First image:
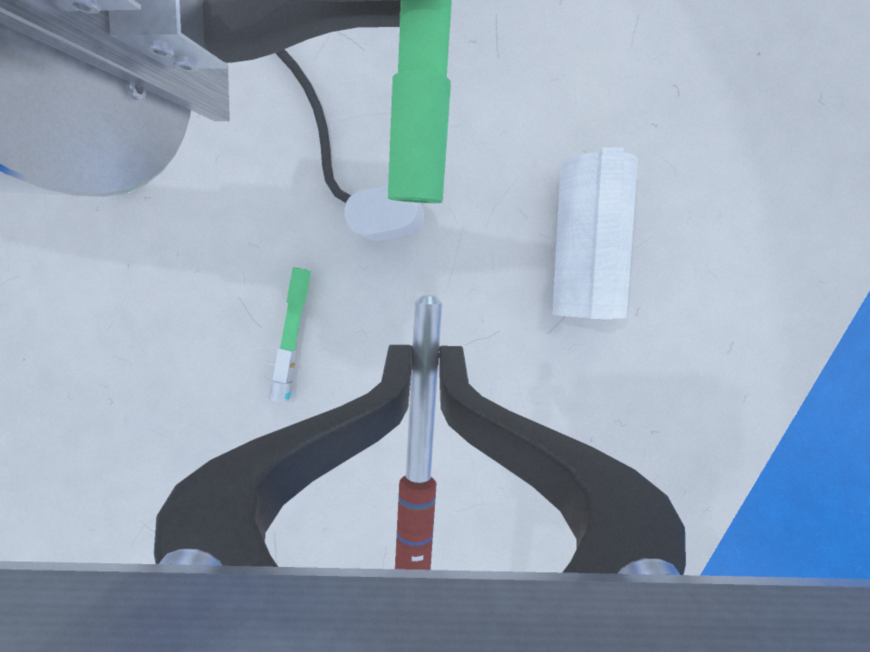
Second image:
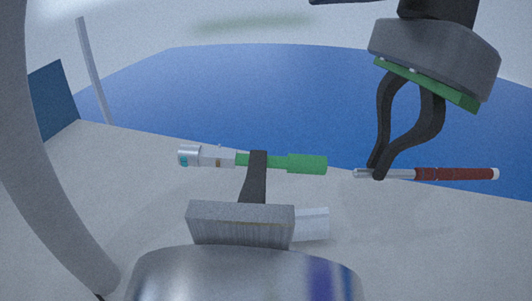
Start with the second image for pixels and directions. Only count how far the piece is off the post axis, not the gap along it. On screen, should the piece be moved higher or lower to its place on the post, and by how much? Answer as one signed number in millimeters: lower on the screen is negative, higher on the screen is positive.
-3.9 mm
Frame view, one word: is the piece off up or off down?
up
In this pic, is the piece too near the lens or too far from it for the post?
Too near
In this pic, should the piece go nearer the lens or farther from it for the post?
Farther
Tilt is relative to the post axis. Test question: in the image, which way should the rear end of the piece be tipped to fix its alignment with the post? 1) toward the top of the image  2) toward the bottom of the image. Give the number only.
2
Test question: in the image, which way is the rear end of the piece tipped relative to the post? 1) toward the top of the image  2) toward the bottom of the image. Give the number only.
1
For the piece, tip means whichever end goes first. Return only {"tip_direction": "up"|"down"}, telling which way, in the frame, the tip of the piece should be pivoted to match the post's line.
{"tip_direction": "up"}
